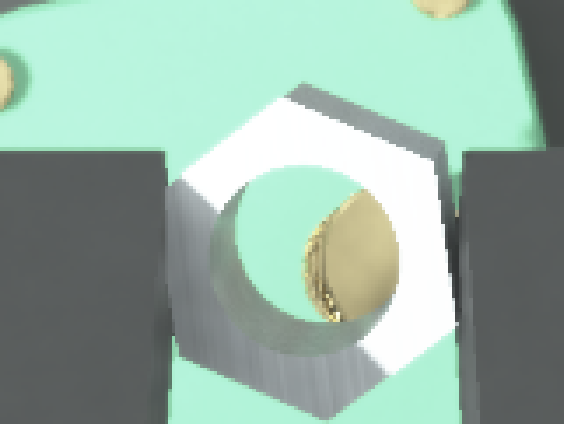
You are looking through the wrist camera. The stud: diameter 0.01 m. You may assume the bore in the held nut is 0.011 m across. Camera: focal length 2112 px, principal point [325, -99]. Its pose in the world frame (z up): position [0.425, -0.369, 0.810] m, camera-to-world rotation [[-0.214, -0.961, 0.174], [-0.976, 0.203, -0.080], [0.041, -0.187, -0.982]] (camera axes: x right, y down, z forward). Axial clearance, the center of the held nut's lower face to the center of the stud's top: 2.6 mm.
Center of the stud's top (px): [398, 260]
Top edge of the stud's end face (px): [398, 181]
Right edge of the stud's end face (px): [476, 260]
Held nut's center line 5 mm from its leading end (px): [313, 248]
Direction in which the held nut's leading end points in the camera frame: [0.14, -0.03, 0.99]
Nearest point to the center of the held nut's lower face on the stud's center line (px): [401, 259]
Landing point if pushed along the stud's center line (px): [323, 233]

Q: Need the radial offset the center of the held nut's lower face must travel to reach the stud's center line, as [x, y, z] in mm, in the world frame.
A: [-2.5, -4.2, 0.0]

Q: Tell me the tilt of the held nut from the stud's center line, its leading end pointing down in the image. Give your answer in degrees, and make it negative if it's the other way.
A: -12.4

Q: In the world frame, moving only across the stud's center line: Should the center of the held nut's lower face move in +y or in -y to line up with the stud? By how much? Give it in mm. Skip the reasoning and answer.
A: 4.2 mm -y

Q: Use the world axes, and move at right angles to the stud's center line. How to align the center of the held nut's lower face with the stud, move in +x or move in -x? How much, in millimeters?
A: 2.5 mm -x

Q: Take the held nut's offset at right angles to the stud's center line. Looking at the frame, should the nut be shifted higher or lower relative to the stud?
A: Lower

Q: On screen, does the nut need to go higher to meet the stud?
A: No

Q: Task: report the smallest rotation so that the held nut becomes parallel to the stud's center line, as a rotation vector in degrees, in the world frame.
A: [13, 10, 0]

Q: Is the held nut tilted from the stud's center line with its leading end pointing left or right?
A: Right
